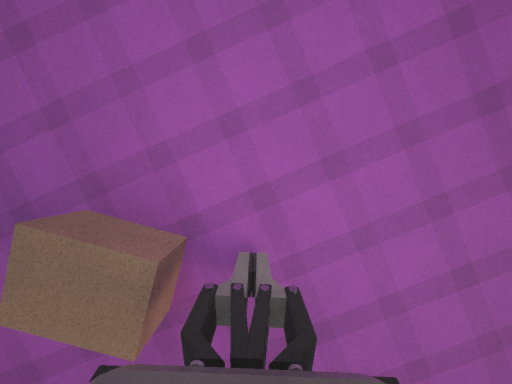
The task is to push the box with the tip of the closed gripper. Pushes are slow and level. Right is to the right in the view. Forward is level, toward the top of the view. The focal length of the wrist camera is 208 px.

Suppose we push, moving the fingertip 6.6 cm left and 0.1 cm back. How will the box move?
It slides along with almost no turn.

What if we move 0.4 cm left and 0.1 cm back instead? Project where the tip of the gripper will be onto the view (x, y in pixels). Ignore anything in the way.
[248, 266]
